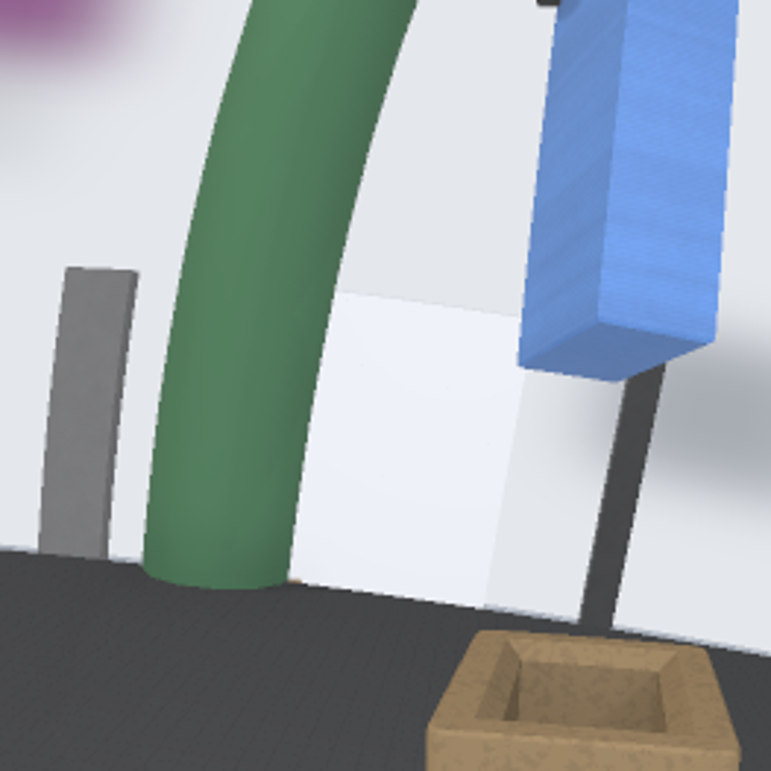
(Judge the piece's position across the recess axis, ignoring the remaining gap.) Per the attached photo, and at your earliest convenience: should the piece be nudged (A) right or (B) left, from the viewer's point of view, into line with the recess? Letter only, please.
A

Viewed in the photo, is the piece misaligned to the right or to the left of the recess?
Left

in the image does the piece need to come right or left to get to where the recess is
right

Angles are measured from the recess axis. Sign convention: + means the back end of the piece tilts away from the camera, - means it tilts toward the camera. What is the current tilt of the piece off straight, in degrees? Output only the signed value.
+13

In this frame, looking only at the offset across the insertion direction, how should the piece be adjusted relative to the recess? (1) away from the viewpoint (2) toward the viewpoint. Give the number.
2
